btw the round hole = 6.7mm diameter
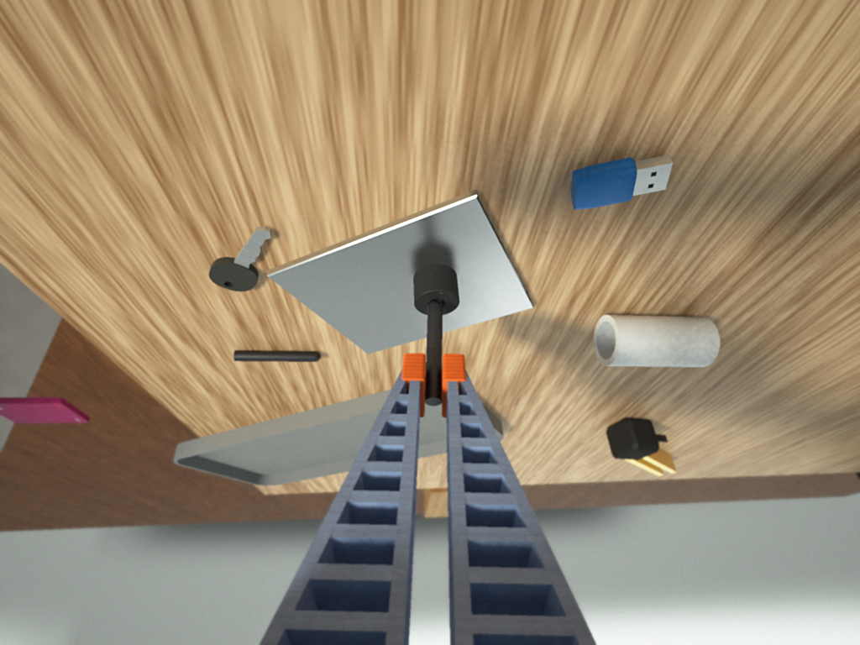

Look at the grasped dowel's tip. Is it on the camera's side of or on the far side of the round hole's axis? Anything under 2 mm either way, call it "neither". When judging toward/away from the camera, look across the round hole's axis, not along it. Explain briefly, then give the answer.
Tip at (435, 302), round hole at (436, 304)
Gap along the axis ≈ 1.5 mm
Pushed straight in, it lands at (434, 299)
Its miss has a component of 4.6 px towards the camera
Scale that way ≈ 1.35 px/mm
Offset = 4.6 / 1.35 = 3.4 mm
Answer: camera's side

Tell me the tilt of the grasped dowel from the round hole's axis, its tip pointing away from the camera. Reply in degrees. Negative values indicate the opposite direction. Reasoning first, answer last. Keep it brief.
If it were straight, the grasped dowel would be seen about 55° from end-on
It's seen about 50° from end-on
Its rear end leans 55 - 50 = 5° towards the camera, so its tip points away from the camera
Answer: 5

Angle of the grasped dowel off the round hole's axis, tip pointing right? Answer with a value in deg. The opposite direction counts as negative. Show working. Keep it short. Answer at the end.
Tip at (435, 302)
30 mm back along its center line: (434, 362)
If it were straight, that would be at (439, 366)
The difference has a component of 4.9 px left
At about 2.62 px/mm, that's 4.9 / 2.62 = 1.9 mm
Its rear end leans asin(1.9 / 30) = 4° that way, so its tip points right
Answer: 4

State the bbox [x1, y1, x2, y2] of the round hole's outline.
[429, 299, 444, 308]

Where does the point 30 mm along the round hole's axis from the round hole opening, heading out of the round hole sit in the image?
(441, 366)

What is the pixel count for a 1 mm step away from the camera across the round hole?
1.3
